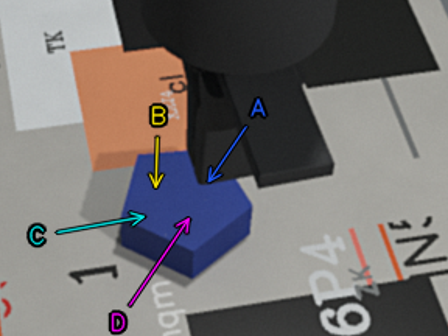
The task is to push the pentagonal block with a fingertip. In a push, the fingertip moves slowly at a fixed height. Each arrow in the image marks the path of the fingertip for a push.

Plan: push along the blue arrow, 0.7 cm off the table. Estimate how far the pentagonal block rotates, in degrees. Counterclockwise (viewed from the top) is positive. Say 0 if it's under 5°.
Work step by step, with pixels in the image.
The push goes from (246, 126) to (208, 181).
In the image, it goes mostly down.
The center of mass is at (183, 208). Projected to the push's height, it's at (183, 214).
The push's line passes through the center of mass.
Pushing down, through the center of mass, slides it with almost no turn.
Answer: 0
